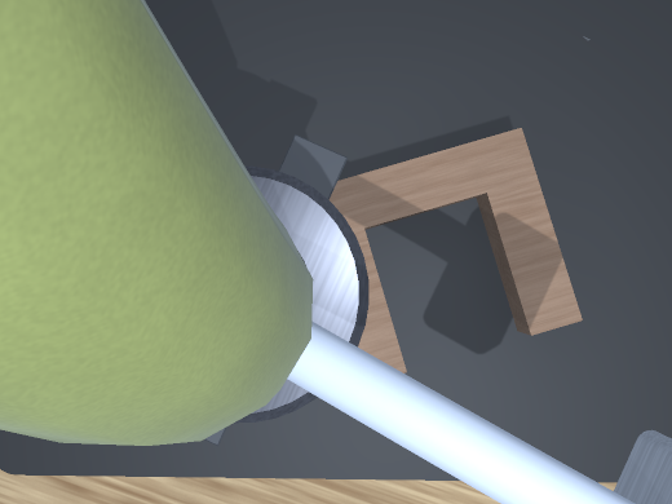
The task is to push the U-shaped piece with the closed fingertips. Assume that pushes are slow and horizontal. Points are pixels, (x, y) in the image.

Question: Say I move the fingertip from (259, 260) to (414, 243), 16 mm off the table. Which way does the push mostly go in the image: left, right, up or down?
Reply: right

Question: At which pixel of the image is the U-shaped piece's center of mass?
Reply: (430, 239)

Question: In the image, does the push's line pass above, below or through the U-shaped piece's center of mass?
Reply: Through it

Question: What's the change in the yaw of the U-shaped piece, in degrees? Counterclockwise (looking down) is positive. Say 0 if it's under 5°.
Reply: 0
